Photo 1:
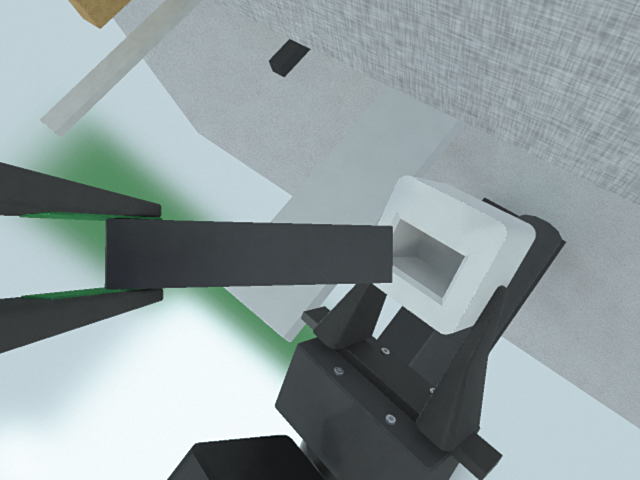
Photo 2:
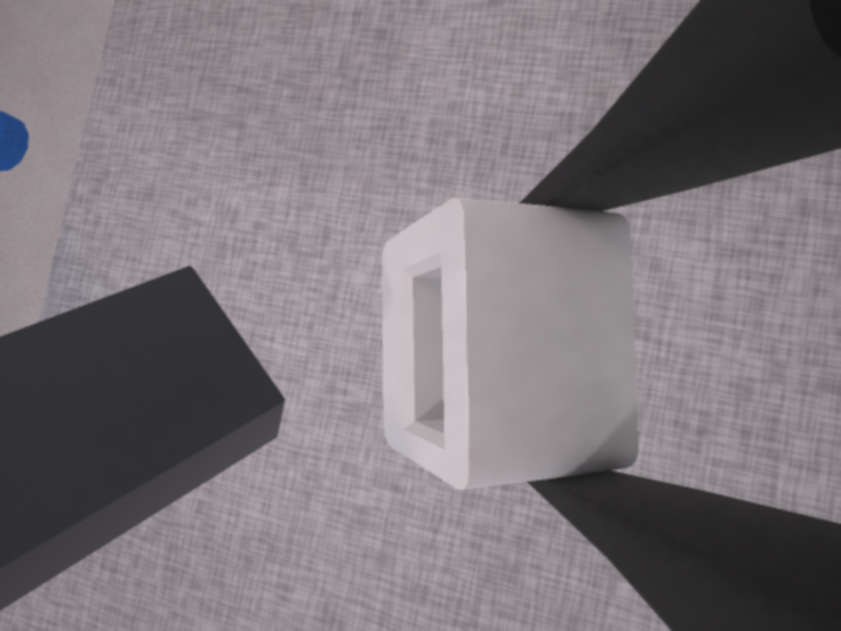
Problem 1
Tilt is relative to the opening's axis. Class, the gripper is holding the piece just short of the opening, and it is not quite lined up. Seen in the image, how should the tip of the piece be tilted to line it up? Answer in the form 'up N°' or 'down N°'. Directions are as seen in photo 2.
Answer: down 26°
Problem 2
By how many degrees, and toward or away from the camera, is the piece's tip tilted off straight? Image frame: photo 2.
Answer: 14 degrees, away from the camera.
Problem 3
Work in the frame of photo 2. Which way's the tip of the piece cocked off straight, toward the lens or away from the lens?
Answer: Away
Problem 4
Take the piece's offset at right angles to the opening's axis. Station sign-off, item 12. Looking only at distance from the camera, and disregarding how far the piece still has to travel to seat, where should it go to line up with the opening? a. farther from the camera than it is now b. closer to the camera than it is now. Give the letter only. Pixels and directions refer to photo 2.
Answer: b
